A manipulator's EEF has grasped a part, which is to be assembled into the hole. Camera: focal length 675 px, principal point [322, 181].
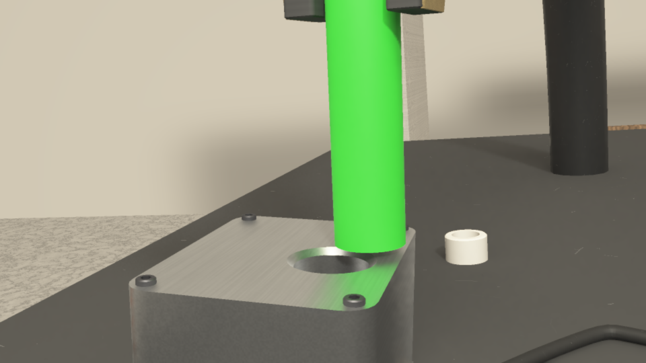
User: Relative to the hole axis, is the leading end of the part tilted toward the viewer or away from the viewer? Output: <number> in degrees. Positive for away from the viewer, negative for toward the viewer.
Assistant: -1

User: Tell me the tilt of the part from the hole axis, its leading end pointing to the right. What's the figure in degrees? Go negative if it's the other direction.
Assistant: +3

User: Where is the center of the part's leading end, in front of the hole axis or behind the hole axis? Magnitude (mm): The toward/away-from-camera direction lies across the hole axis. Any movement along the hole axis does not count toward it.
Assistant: 11.0 mm behind

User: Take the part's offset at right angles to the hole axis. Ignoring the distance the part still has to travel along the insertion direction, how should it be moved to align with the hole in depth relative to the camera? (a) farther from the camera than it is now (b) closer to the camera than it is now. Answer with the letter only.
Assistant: b

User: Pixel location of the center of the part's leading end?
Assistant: [370, 243]

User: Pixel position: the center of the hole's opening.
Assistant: [331, 259]

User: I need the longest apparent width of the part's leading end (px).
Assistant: 71

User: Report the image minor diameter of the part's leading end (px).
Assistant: 18

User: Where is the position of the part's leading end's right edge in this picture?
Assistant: [405, 242]

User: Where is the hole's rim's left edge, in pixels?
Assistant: [293, 259]

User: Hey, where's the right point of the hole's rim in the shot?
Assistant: [370, 260]

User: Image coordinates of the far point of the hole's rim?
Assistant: [332, 248]

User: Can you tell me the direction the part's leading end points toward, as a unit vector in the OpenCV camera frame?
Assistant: [0.04, 0.99, 0.16]

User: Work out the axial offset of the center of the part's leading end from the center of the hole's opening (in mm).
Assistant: 2.1

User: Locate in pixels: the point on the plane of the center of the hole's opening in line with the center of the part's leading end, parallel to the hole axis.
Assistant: [370, 249]
